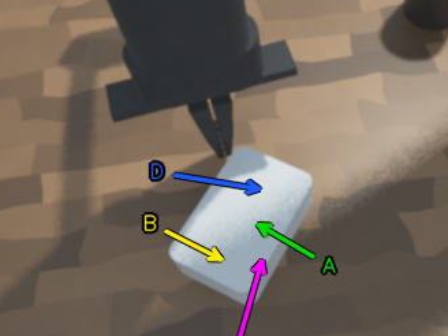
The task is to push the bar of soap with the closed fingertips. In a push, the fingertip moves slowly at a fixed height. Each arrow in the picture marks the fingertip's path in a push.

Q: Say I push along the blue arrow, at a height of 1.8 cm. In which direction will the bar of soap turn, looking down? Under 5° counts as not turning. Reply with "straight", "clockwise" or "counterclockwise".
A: clockwise
